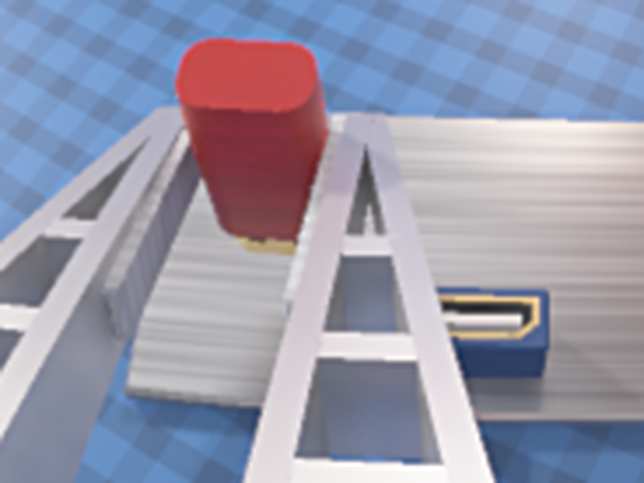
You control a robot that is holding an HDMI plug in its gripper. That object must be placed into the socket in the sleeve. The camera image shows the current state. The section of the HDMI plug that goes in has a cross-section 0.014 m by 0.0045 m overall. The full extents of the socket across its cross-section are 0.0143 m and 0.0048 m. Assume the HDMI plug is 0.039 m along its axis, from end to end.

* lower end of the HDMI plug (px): (285, 241)
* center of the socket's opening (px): (480, 316)
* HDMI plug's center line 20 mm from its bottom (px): (266, 165)
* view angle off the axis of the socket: 24°
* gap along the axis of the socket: 4.0 mm
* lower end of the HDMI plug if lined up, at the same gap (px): (480, 304)
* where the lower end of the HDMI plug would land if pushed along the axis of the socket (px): (289, 254)
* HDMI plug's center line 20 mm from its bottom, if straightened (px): (261, 163)
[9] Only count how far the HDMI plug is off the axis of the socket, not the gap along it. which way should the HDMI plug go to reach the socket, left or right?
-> right
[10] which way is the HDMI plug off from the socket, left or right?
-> left
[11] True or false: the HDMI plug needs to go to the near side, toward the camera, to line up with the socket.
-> True
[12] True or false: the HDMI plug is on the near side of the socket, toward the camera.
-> False
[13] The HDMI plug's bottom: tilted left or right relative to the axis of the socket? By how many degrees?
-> 2° left
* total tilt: 2°
